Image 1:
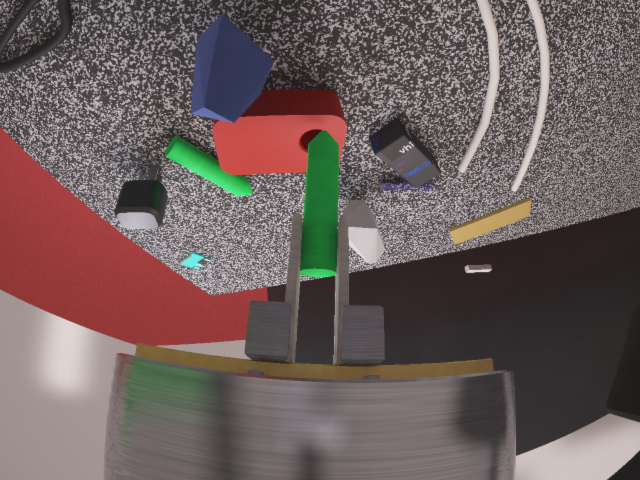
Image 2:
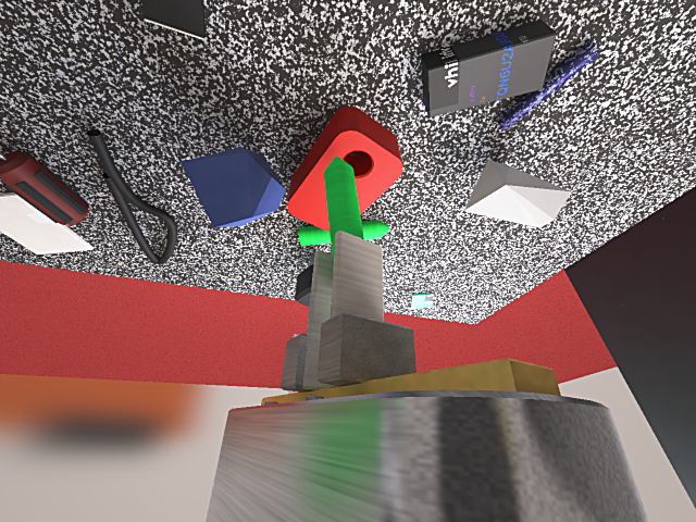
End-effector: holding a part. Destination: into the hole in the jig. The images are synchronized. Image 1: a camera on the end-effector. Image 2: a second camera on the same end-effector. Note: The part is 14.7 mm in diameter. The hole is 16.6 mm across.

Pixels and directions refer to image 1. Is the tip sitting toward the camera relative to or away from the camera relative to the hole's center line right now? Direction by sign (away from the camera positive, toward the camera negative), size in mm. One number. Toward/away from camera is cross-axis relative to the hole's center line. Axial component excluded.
-14
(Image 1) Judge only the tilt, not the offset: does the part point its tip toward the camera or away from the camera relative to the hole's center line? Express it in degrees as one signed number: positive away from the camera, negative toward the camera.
-10.0
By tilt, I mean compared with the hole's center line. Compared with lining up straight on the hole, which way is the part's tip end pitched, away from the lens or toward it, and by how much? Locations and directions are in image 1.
Toward the lens, 10.0°
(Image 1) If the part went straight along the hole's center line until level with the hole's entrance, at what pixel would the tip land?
(322, 120)
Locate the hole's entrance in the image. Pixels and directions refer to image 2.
(357, 164)
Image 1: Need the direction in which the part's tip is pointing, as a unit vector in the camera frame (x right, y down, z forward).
[0.04, -0.95, 0.32]
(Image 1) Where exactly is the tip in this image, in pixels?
(324, 132)
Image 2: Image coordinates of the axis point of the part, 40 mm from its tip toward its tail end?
(345, 228)
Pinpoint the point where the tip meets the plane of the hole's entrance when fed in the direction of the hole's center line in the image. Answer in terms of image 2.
(336, 147)
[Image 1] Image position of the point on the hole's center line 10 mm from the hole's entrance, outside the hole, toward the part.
(317, 154)
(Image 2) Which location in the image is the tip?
(336, 159)
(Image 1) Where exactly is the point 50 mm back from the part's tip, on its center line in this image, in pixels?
(320, 226)
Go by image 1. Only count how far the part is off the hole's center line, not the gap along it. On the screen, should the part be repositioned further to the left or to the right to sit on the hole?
It should be repositioned further to the left.
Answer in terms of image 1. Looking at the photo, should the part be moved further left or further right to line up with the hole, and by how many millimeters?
Further left, 5 mm
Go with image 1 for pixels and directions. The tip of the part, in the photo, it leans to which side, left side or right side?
right
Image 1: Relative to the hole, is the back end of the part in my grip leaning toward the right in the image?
No
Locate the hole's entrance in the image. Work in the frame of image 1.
(315, 141)
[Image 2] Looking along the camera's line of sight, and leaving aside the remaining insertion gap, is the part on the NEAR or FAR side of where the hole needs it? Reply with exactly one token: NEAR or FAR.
NEAR
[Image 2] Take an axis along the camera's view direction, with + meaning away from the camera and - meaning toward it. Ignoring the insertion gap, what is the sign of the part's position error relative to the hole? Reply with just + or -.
-
